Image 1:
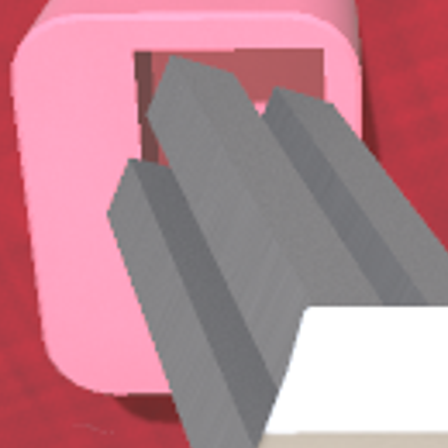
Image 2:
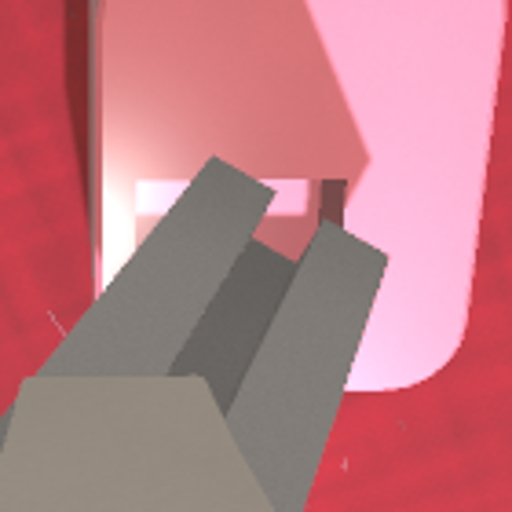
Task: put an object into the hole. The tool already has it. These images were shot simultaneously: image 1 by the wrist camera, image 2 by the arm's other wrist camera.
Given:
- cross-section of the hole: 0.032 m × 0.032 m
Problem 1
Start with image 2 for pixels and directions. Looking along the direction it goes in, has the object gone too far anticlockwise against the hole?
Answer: No
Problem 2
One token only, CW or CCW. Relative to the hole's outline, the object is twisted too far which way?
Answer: CW
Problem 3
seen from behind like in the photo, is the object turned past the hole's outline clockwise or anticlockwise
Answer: clockwise
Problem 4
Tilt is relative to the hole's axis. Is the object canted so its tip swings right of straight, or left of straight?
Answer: Right
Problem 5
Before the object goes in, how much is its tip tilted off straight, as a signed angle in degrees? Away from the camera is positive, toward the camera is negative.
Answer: +10°
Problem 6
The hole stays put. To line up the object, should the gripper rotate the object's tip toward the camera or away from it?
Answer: Rotate the tip 10° toward the camera.
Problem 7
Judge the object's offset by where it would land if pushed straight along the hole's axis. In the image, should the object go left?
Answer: Yes
